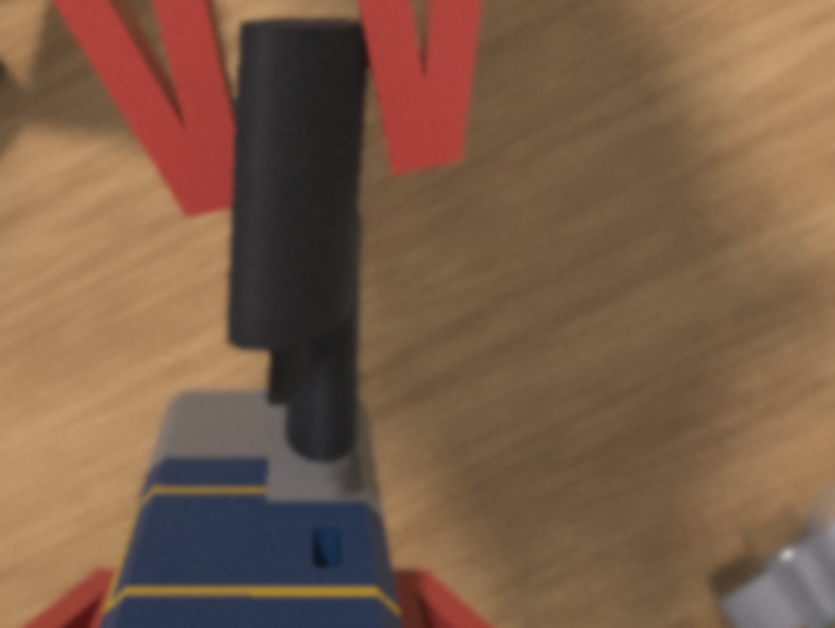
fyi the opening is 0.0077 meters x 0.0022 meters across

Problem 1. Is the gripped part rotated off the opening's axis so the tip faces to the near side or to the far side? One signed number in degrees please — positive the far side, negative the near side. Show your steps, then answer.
Tip at (287,392)
20 mm back along its center line: (303,109)
If it were straight, that would be at (288,108)
The difference has a component of 0.5 px to the near side
At about 1.38 px/mm, that's 0.5 / 1.38 = 0.4 mm
Its rear end leans asin(0.4 / 20) = 1° that way, so its tip points to the far side
Answer: 1

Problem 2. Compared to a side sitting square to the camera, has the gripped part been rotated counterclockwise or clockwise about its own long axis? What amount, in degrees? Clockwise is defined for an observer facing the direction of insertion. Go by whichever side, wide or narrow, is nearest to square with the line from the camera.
18° clockwise

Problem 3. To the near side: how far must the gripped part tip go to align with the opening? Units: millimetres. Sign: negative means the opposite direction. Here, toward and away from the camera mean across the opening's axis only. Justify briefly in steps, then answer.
Tip at (287,392), opening at (326,547)
Gap along the axis ≈ 12.4 mm
Pushed straight in, it lands at (287,554)
Its miss has a component of 7.9 px to the near side
Scale that way ≈ 5.5 px/mm
Offset = 7.9 / 5.5 = 1.4 mm
Answer: -1.4

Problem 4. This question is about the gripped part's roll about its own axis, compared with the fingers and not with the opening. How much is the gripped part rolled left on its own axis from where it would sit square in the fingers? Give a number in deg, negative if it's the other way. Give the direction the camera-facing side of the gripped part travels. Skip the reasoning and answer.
18

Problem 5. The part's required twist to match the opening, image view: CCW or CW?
CCW

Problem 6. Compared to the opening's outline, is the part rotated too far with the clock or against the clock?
with

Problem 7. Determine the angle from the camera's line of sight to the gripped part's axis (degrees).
72

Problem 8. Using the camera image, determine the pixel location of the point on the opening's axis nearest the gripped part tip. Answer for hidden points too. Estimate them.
(328,387)
